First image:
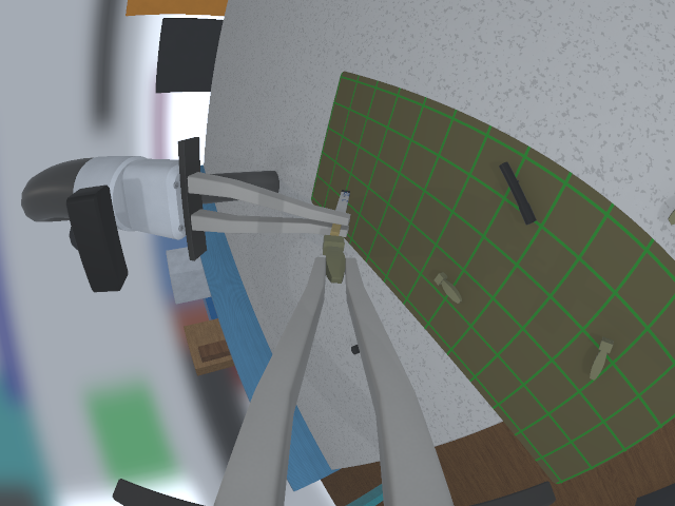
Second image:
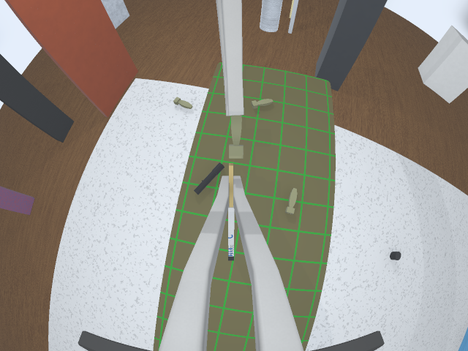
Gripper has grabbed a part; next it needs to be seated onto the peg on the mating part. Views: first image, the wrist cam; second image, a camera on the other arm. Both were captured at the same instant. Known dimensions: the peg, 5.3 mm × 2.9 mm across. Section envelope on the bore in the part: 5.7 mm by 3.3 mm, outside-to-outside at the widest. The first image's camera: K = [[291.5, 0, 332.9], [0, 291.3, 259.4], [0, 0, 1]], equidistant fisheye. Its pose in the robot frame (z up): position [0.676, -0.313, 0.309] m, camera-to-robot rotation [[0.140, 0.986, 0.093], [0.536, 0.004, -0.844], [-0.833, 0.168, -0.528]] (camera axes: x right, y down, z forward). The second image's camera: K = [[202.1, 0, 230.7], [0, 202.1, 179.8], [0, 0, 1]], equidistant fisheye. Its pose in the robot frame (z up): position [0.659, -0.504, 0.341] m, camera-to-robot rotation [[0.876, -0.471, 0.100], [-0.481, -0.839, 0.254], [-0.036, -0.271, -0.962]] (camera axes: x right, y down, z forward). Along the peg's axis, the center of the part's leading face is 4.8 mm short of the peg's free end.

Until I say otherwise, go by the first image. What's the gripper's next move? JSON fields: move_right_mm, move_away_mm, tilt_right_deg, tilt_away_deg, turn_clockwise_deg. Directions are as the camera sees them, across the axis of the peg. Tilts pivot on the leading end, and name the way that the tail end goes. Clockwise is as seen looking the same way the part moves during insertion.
{"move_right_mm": -0.3, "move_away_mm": -3.2, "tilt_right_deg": -9, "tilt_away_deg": 1, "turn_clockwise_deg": -2}
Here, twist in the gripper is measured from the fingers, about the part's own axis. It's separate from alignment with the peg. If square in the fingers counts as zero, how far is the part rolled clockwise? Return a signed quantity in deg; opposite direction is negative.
8
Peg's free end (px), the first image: [334, 234]
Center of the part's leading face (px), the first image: [332, 242]
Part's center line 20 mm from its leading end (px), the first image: [334, 259]
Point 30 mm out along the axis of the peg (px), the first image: [328, 258]
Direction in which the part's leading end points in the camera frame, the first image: [-0.05, -0.52, 0.85]
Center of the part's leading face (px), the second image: [236, 157]
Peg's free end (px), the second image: [231, 164]
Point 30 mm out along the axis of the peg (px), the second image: [231, 119]
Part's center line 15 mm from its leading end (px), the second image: [236, 134]
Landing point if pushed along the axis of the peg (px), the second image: [235, 164]
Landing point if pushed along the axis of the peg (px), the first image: [333, 238]
